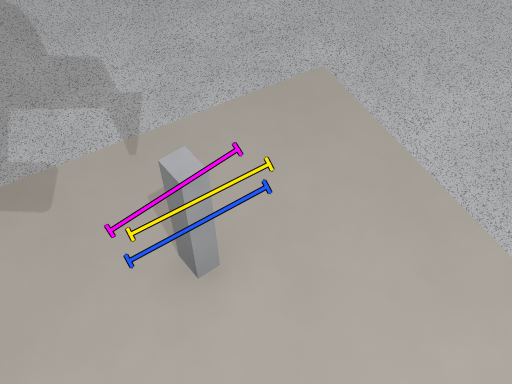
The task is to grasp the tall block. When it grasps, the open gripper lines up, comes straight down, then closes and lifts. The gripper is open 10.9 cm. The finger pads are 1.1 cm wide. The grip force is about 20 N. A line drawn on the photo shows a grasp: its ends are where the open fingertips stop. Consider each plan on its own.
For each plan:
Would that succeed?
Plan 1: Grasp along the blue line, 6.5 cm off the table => Yes
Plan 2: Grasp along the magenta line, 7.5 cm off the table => Yes
